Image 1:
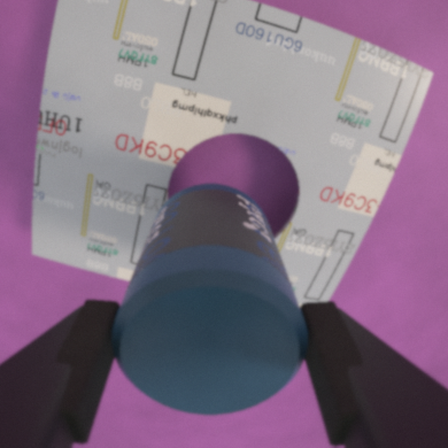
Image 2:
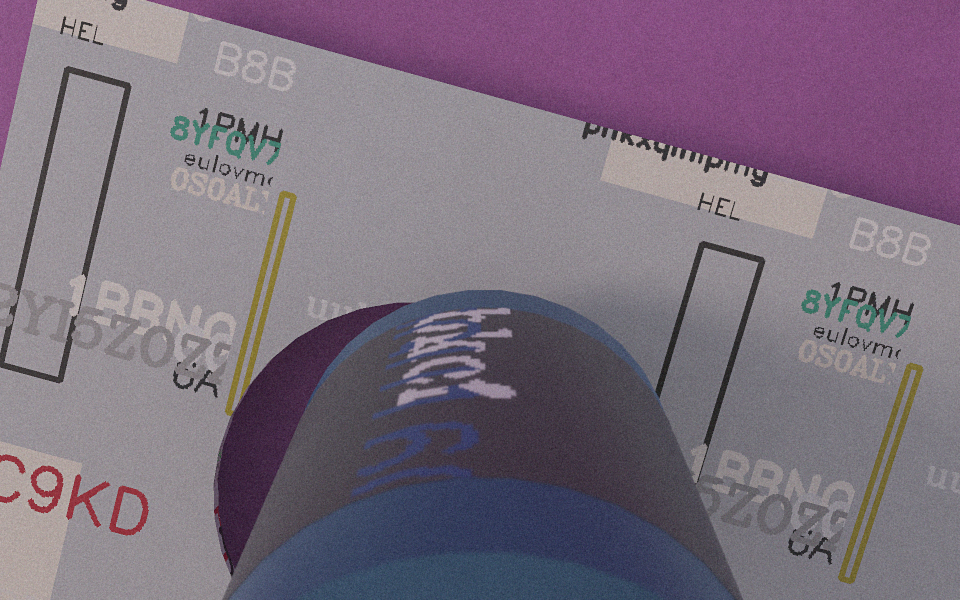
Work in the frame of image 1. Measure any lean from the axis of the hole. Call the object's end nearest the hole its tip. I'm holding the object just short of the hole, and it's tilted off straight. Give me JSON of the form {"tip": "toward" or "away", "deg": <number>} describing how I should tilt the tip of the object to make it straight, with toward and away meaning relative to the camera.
{"tip": "toward", "deg": 9}
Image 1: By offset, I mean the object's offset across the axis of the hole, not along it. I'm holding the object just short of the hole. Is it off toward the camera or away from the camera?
It's off away from the camera.
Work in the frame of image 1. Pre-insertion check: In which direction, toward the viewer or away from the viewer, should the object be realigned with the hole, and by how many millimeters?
Toward the viewer, 7 mm
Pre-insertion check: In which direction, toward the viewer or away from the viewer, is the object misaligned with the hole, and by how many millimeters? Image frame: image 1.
Away from the viewer, 7 mm
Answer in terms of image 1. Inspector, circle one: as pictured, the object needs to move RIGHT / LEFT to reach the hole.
Right
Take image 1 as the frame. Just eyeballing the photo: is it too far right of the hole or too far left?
It's too far left.
